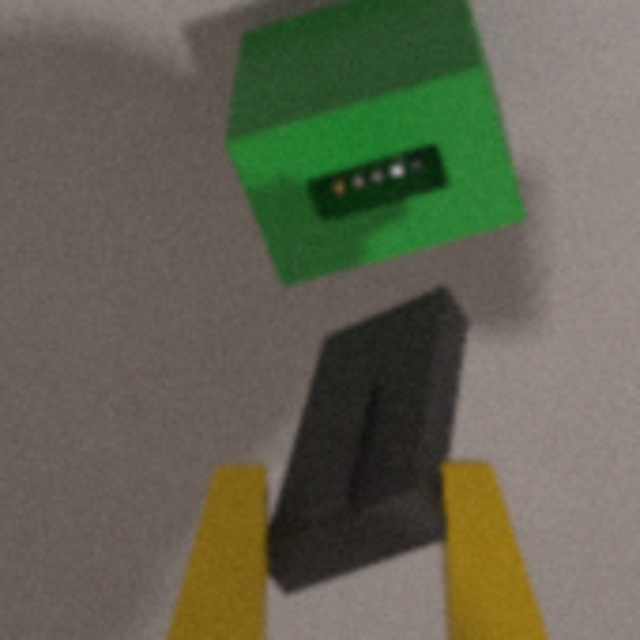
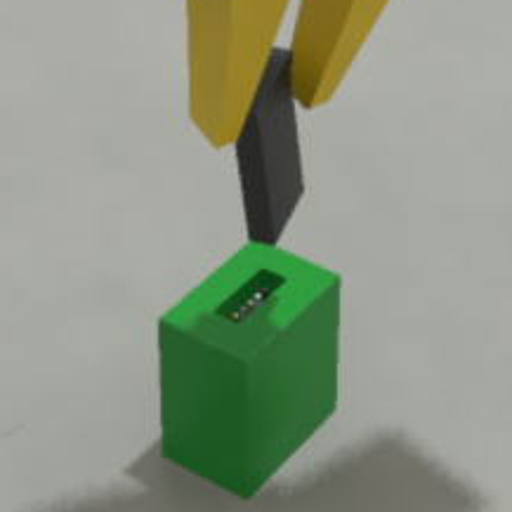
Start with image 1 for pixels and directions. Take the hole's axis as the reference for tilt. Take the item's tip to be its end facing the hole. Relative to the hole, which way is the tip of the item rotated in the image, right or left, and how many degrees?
Right, 9 degrees
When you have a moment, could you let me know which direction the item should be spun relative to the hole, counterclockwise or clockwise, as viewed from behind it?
Clockwise
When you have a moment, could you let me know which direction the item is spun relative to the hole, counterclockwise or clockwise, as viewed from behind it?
Counterclockwise
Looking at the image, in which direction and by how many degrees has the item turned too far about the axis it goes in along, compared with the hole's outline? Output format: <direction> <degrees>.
counterclockwise 14
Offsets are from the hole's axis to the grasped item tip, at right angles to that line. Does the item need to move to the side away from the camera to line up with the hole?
No
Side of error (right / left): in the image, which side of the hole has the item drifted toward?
Right
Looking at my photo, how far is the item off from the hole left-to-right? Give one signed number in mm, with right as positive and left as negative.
+0.9 mm
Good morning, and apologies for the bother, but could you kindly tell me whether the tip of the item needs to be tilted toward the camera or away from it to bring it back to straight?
Away
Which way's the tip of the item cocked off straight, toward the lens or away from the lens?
Toward
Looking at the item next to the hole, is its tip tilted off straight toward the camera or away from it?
Its tip is tilted off toward the camera.
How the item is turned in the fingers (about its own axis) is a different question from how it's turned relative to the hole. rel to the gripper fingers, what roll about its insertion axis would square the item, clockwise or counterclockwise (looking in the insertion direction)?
clockwise
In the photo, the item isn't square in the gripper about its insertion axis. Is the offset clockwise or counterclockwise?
Counterclockwise
